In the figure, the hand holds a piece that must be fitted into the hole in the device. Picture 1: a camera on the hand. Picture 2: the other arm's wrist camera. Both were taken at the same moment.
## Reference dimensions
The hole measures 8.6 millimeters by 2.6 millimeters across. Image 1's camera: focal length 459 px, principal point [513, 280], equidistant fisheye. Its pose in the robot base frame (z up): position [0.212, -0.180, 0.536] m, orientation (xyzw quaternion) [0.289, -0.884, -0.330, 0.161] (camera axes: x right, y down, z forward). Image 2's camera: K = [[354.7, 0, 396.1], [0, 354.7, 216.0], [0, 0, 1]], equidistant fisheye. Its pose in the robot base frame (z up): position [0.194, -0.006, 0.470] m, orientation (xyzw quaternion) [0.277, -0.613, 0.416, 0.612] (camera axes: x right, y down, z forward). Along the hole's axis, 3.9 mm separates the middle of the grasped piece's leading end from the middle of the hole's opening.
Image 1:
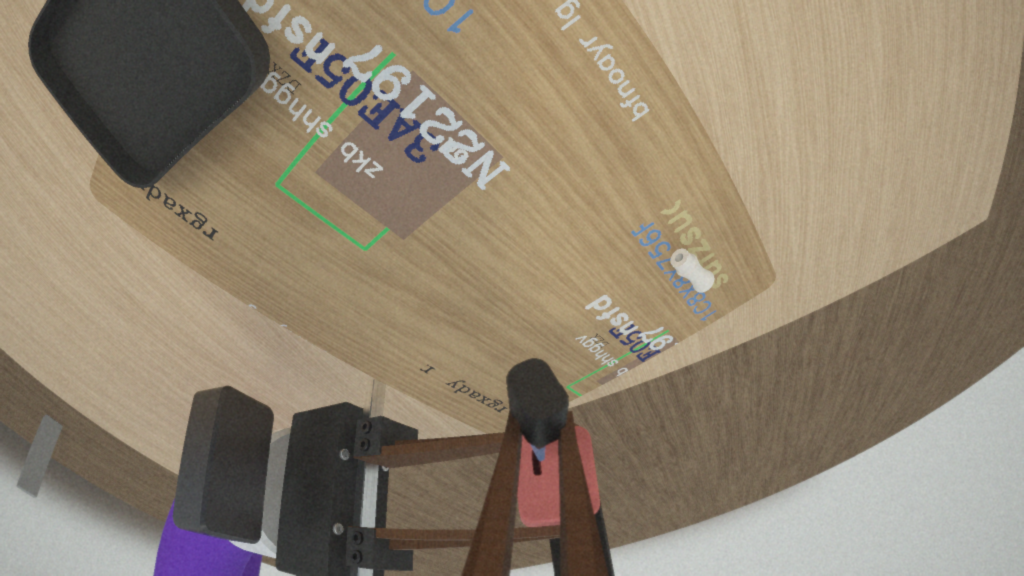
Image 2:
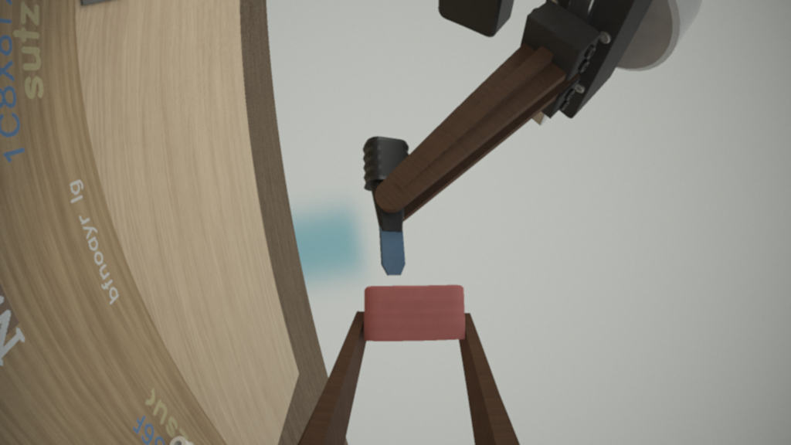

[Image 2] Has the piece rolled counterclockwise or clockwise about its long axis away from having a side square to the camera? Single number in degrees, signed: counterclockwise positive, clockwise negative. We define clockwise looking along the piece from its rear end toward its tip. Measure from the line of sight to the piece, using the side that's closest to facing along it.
22
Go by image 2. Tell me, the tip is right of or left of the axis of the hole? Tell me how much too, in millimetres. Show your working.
Tip at [394, 275], hole at [400, 287]
Gap along the axis ≈ 3.9 mm
Pushed straight in, it lands at [394, 287]
Its miss has a component of 6.0 px left
Scale that way ≈ 3.29 px/mm
Offset = 6.0 / 3.29 = 1.8 mm
Answer: 1.8 mm left
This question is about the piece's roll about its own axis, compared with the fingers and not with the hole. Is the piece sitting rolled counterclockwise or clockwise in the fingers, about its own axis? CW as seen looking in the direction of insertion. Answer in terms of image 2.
counterclockwise
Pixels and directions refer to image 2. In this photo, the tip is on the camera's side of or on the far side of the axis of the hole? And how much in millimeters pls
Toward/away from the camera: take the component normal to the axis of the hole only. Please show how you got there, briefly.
Image 2: tip at [394, 275], hole at [400, 287]
Image 1: tip at [536, 453], hole at [536, 461]
Let g be the gap along the axis, d the offset away from image 2's camera, and s the offset to the right in image 2
s ≈ -1.8 mm
In image 2 it looks 3.9 mm out along the axis: 0.99 g - 0.11 d = 3.9
In image 1 it looks -0.1 mm across the axis (right is positive): 0.99 d + 0.12 s = -0.1
Solving: g = 4.0 mm, d = 0.1 mm
Answer: 0.1 mm to the far side
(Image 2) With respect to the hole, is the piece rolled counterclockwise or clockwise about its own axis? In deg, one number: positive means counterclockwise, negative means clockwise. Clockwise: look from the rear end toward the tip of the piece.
21
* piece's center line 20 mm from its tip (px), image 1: [536, 429]
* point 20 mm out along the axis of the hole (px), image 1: [537, 444]
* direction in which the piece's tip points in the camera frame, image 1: [0.04, 0.64, 0.77]
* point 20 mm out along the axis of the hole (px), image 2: [399, 224]
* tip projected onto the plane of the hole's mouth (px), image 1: [536, 456]
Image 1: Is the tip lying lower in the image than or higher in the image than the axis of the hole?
higher
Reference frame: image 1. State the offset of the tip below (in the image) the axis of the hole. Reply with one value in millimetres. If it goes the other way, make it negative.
-1.8
